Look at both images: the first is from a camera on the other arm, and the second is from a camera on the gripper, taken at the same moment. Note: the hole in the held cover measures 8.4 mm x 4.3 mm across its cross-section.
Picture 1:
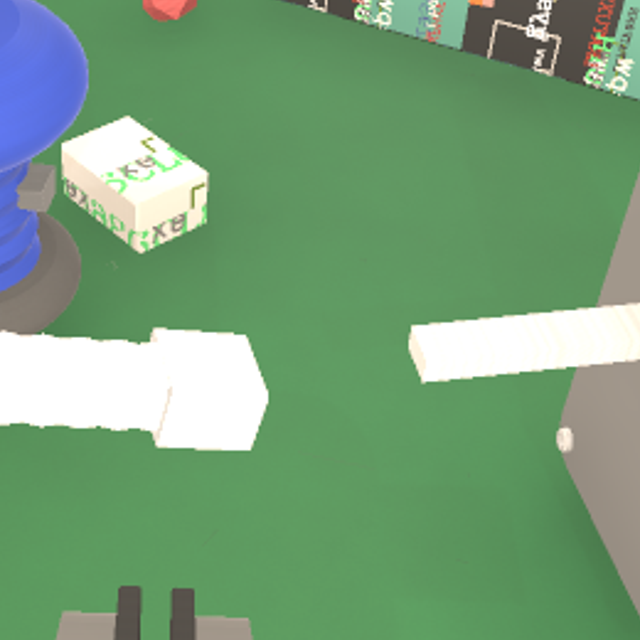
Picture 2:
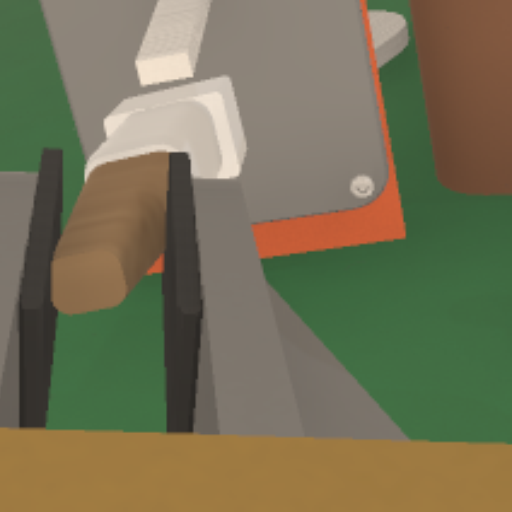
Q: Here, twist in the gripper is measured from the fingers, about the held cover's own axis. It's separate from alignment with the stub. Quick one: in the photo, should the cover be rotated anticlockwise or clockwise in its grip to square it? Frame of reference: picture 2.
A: It should be rotated clockwise in its grip.

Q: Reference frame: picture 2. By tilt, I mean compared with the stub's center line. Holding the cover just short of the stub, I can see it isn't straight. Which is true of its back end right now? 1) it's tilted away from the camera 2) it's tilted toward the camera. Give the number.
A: 2

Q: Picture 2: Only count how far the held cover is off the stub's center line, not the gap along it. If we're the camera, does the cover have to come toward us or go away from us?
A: away from us

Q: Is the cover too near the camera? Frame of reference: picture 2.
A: Yes

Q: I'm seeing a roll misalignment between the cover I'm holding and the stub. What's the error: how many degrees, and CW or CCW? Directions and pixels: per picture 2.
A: 3° CCW

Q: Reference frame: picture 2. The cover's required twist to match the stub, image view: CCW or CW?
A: CW
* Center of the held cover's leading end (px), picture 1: (248, 392)
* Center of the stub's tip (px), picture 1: (417, 354)
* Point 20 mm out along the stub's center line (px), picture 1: (282, 367)
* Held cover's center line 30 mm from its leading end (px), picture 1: (35, 380)
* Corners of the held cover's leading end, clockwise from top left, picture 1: (246, 332), (270, 396), (250, 453), (228, 388)
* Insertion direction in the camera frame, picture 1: [0.99, -0.12, 0.09]
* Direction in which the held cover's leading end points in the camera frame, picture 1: [0.96, 0.02, 0.29]
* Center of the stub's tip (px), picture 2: (164, 69)
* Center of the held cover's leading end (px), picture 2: (184, 125)
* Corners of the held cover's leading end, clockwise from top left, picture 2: (121, 99), (229, 74), (248, 151), (141, 174)
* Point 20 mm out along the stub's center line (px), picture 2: (147, 124)
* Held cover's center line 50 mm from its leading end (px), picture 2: (116, 234)
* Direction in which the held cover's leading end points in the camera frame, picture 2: [0.16, -0.19, 0.97]
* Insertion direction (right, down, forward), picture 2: [0.14, -0.42, 0.90]
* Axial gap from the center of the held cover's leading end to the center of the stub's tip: 26 mm
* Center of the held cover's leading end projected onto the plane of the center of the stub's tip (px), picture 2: (201, 52)
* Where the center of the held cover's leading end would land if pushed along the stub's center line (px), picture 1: (430, 373)

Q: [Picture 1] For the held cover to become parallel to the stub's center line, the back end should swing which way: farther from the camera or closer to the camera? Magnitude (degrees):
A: Farther, 11°

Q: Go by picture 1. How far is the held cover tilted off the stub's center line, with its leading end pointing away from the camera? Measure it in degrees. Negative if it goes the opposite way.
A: 11
